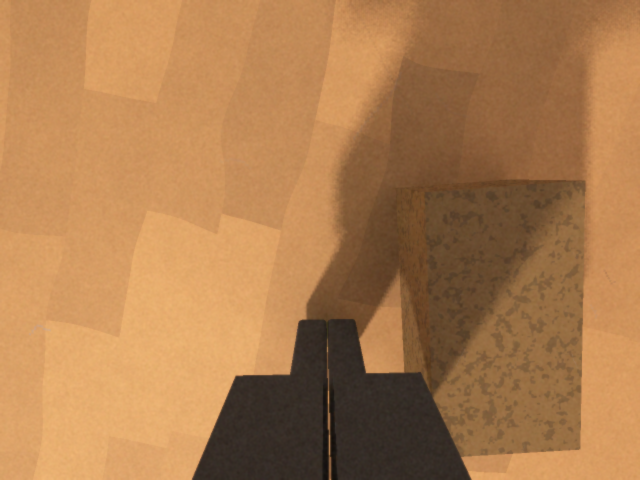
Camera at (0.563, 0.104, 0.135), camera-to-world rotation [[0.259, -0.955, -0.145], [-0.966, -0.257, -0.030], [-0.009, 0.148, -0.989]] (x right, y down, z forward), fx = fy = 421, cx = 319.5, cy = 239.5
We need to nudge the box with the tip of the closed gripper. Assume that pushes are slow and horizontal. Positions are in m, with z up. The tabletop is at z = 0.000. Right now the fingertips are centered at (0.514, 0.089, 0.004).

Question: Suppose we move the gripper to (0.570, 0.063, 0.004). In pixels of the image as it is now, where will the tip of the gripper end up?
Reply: (457, 189)

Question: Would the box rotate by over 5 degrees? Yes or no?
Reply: Yes

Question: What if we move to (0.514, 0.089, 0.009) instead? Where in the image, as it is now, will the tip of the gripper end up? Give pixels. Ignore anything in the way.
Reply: (327, 342)

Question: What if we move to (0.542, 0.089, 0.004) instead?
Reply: (350, 255)
